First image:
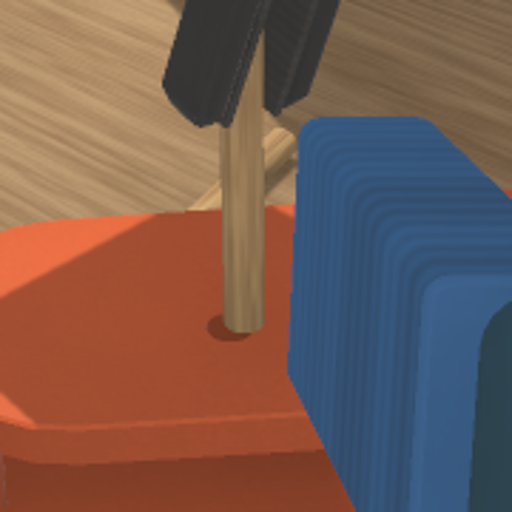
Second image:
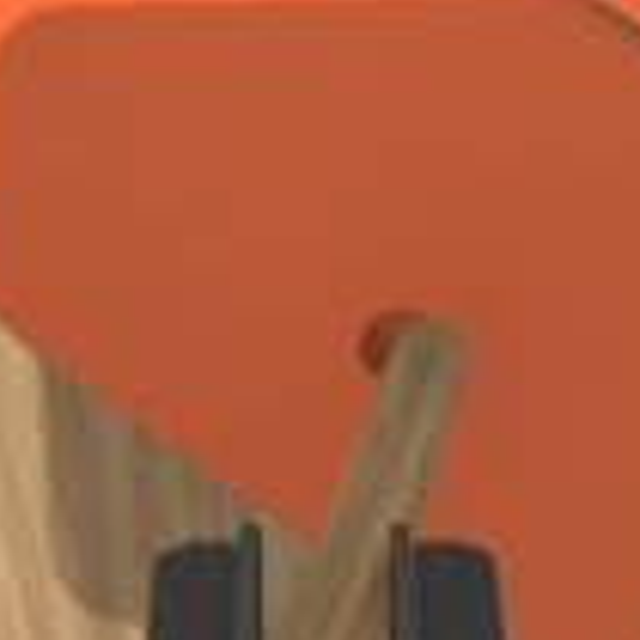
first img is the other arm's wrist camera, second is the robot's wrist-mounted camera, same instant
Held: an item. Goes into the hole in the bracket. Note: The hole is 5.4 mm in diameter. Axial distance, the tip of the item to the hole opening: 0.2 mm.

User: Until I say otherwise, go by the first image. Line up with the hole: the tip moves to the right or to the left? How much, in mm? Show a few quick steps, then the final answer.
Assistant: Tip at (244, 320), hole at (230, 327)
Gap along the axis ≈ 0.2 mm
Pushed straight in, it lands at (244, 322)
Its miss has a component of 13.9 px to the right
Scale that way ≈ 8.82 px/mm
Offset = 13.9 / 8.82 = 1.6 mm
Answer: Left, 1.6 mm
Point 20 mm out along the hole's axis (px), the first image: (229, 182)
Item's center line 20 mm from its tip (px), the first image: (242, 175)
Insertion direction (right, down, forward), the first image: [0.09, 0.85, 0.51]
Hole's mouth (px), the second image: (401, 348)
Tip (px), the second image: (430, 354)
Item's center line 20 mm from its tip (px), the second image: (376, 504)
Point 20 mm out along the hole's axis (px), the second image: (344, 499)
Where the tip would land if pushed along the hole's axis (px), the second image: (430, 353)
